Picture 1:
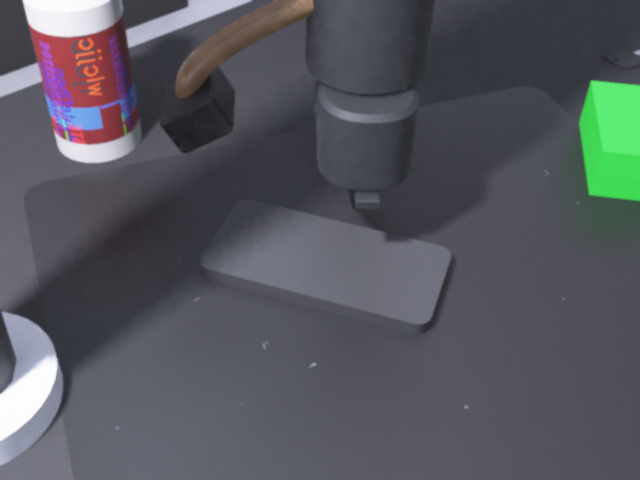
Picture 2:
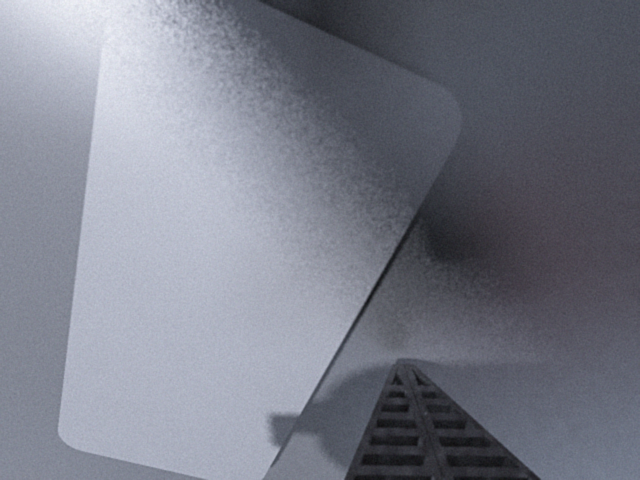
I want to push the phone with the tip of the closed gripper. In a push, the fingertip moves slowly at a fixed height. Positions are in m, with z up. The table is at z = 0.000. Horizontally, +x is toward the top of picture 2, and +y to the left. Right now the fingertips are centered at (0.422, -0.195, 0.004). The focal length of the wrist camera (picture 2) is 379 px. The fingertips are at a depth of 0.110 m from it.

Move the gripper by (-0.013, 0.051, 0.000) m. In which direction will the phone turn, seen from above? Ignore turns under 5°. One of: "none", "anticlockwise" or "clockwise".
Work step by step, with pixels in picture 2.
The push goes from (402, 369) to (231, 399).
In picture 2, it goes mostly left.
The center of mass is at (216, 308).
The push's line passes below the center of mass.
Pushing left, below the center of mass, turns it clockwise.
Answer: clockwise
